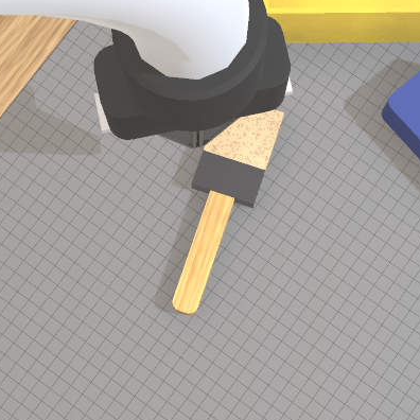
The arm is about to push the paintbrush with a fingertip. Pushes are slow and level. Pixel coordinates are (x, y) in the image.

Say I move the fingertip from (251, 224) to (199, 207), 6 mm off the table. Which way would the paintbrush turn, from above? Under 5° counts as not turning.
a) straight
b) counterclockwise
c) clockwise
c
